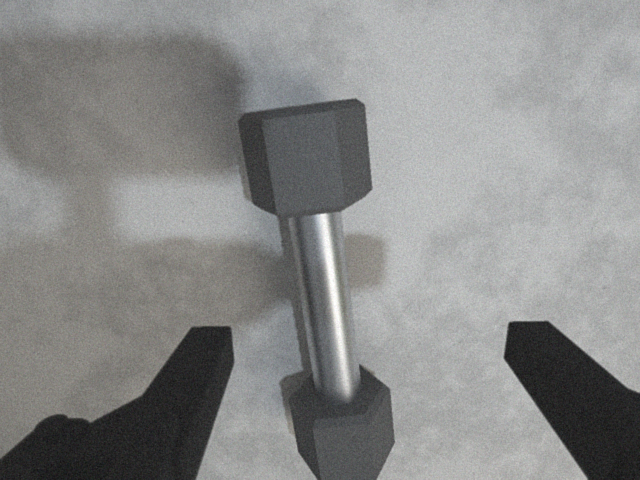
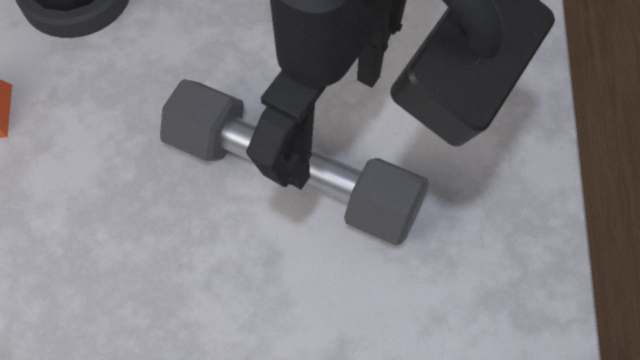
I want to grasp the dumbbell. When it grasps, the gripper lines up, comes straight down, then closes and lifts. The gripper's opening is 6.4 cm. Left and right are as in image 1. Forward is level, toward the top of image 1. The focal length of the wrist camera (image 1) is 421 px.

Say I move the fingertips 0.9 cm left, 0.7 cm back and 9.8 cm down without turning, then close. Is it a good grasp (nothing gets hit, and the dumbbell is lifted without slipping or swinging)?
No.

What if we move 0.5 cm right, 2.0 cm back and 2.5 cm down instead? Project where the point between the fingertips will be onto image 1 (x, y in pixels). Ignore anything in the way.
(374, 355)

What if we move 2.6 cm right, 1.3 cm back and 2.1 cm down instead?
(447, 342)
